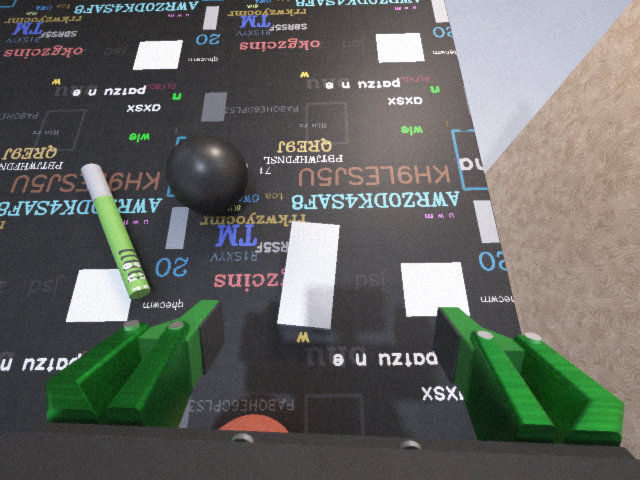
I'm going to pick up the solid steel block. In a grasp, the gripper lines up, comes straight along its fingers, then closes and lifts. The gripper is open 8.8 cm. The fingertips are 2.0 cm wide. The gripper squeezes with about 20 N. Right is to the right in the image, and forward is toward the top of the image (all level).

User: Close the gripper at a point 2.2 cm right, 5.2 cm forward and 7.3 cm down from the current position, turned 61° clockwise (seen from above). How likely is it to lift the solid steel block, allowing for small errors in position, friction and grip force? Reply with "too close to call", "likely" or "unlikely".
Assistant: unlikely
